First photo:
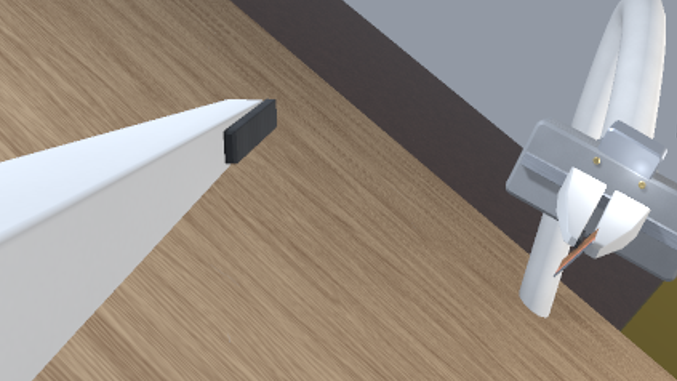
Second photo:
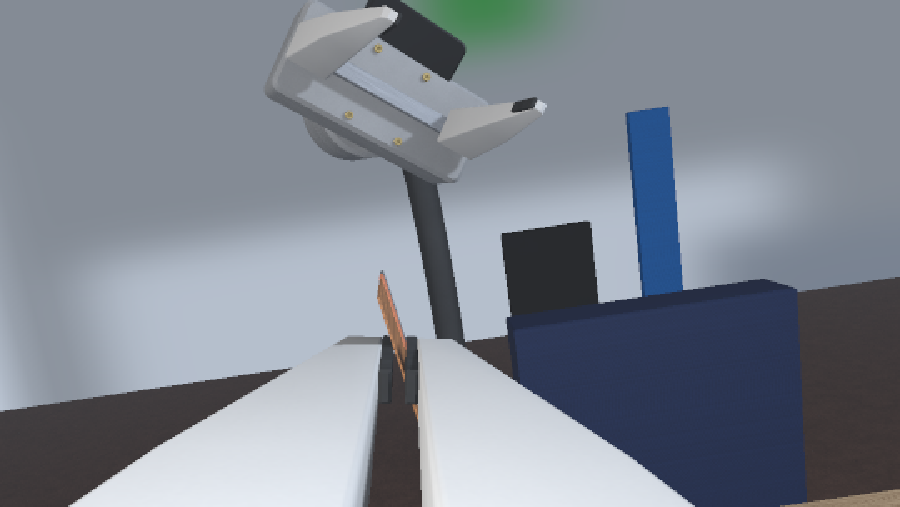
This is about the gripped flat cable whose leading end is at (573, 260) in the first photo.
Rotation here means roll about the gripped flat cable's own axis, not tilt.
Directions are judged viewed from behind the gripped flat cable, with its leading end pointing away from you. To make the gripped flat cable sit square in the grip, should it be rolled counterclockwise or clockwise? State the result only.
Clockwise
